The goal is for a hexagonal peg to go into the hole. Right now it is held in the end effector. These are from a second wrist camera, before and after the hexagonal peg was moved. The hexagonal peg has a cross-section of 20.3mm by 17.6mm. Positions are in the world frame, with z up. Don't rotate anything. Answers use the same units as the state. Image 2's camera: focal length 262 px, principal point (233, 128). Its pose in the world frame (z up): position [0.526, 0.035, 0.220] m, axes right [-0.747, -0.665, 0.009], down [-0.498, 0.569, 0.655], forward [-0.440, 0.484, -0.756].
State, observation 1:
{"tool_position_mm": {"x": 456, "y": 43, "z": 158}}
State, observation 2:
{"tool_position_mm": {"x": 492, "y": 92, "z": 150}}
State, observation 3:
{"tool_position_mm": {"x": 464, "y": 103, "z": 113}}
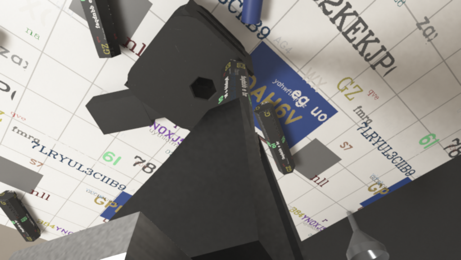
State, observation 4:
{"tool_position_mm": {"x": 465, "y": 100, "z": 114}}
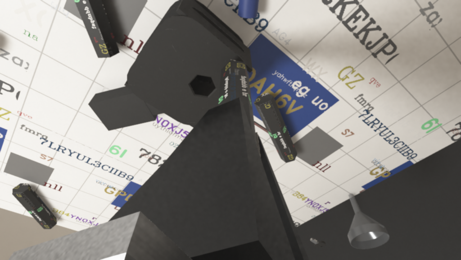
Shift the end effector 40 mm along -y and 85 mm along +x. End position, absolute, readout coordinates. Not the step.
{"x": 550, "y": 60, "z": 114}
